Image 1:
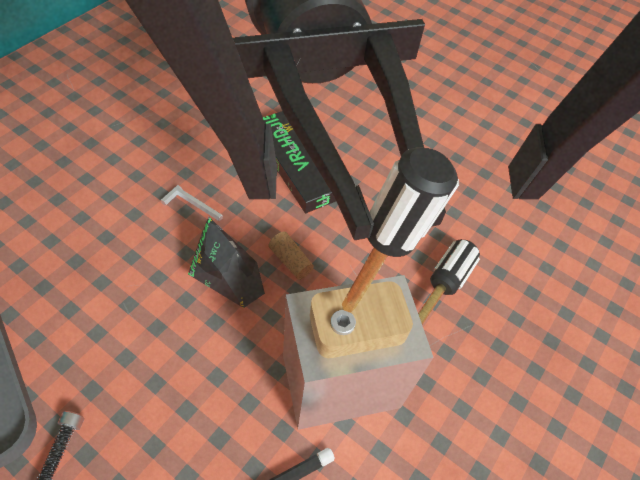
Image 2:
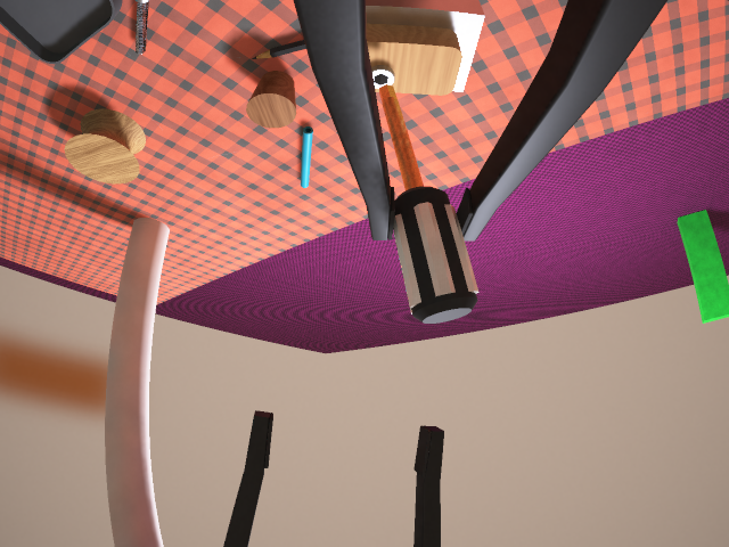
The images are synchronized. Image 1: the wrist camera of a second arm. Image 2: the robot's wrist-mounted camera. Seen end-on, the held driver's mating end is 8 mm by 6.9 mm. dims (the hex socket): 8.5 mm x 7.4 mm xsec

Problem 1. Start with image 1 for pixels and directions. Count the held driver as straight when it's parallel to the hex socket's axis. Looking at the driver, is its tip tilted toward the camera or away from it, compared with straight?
toward
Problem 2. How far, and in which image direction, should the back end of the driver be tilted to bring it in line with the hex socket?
8.9° to the left
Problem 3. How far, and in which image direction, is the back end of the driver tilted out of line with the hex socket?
8.9° to the right
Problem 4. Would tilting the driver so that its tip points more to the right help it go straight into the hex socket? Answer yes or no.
yes
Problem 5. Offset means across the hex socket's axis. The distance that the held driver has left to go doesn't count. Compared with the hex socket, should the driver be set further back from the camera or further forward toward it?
Further forward
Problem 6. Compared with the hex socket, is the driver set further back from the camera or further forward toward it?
Further back
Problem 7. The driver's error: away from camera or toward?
Away from the camera.
